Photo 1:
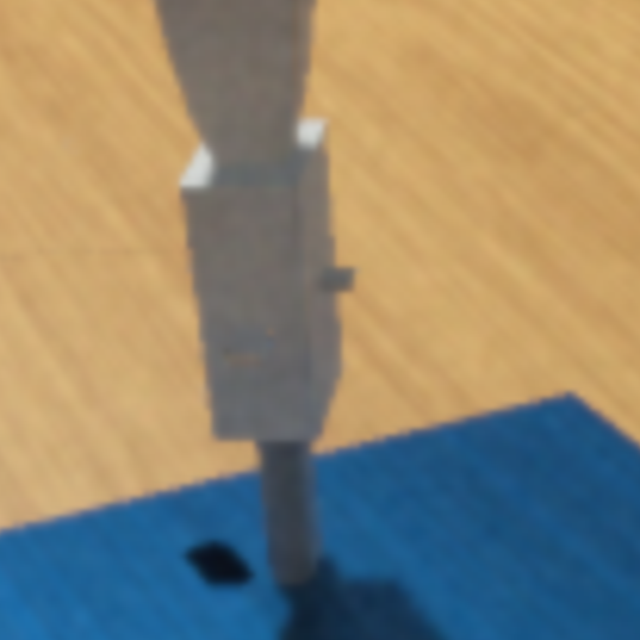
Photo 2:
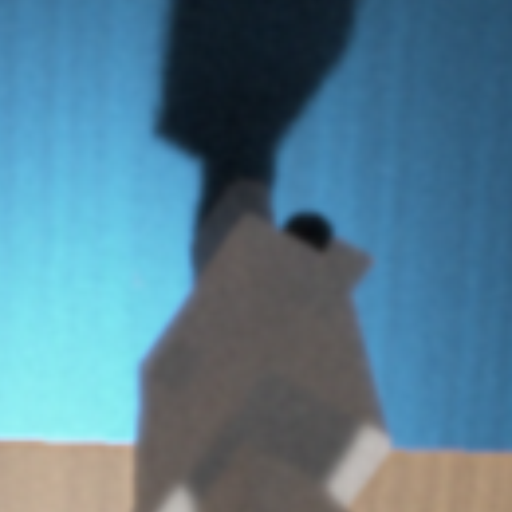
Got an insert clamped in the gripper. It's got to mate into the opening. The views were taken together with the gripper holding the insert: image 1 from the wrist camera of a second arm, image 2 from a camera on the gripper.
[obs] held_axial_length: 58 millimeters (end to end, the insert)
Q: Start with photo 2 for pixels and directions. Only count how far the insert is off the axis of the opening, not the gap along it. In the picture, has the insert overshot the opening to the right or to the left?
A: It has overshot to the left.
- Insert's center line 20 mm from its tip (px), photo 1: (267, 276)
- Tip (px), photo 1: (296, 560)
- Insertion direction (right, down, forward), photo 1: [0.00, 0.87, 0.49]
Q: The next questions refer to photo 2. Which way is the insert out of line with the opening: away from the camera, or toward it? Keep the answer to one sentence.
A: It is out of line toward the camera.
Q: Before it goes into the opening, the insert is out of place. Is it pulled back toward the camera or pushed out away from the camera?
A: Pulled back
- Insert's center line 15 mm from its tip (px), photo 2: (244, 355)
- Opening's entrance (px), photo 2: (305, 263)
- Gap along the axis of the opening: 0 mm
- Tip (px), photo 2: (230, 224)
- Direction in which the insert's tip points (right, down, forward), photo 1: [0.01, 0.87, 0.50]
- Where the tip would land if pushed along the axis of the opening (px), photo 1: (297, 563)
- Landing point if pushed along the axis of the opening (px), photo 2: (230, 223)
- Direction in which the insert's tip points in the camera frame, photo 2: [0.01, -0.26, 0.96]
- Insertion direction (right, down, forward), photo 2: [0.02, -0.26, 0.96]
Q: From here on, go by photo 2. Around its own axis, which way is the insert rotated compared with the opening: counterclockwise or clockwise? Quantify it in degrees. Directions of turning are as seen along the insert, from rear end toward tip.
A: Clockwise, 31°
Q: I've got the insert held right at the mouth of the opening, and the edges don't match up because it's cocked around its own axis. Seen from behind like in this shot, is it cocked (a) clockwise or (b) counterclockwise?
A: a
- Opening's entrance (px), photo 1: (218, 564)
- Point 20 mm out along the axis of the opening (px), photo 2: (334, 452)
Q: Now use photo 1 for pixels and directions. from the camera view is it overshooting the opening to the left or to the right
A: to the right
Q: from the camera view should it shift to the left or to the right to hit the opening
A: to the left
